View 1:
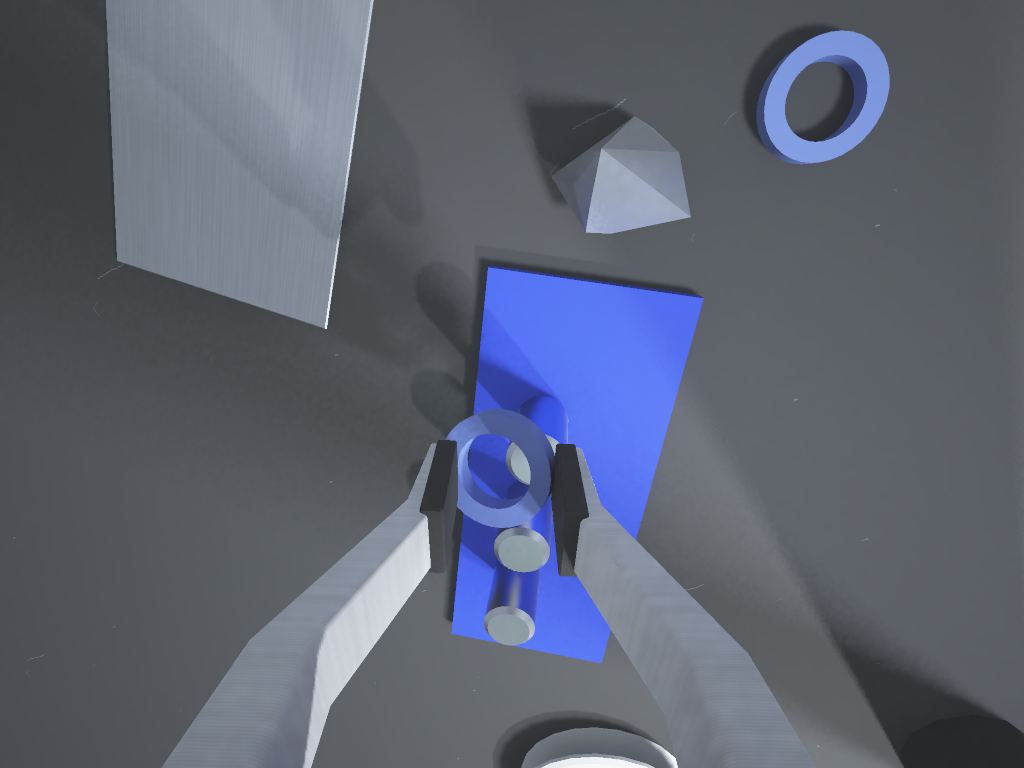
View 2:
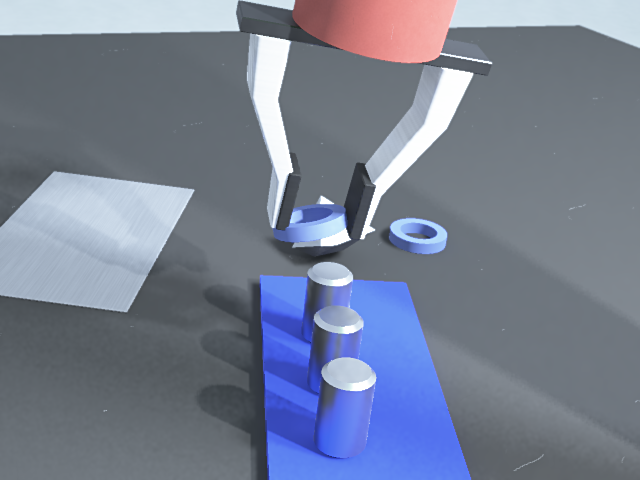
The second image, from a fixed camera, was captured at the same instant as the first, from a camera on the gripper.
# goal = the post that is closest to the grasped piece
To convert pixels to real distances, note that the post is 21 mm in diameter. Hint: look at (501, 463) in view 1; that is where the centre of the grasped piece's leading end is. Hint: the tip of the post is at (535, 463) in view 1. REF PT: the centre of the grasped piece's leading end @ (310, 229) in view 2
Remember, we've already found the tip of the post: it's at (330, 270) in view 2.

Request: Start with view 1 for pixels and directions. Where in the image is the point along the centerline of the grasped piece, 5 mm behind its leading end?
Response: (495, 469)
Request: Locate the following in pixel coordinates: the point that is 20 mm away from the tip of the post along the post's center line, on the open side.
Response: (530, 498)
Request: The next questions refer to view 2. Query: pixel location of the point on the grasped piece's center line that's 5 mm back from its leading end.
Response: (309, 219)
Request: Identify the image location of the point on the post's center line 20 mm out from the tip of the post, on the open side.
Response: (335, 231)
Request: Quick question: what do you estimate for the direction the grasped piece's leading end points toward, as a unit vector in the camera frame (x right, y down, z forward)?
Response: [0.15, 0.94, 0.30]
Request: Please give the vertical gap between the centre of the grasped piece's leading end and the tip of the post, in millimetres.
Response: 16.4 mm
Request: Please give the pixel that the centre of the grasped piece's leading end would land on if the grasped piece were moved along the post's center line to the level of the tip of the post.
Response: (307, 261)
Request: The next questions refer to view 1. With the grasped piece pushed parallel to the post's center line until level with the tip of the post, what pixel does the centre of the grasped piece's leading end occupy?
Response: (508, 438)
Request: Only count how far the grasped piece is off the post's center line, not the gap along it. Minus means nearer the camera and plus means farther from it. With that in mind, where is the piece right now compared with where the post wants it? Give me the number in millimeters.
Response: -7.4 mm
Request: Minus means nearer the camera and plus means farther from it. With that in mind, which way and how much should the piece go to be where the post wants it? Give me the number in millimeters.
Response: +7.4 mm
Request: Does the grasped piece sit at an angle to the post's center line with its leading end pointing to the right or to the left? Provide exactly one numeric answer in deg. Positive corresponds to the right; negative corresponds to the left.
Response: 14.2
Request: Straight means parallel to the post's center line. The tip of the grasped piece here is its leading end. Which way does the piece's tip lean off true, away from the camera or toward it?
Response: Away
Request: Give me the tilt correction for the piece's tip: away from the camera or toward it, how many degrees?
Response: Toward the camera, 9.1°
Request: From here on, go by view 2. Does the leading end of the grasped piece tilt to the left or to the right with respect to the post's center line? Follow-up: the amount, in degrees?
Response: Right, 14.9 degrees
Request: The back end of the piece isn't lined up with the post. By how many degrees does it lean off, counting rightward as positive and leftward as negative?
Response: -14.9°
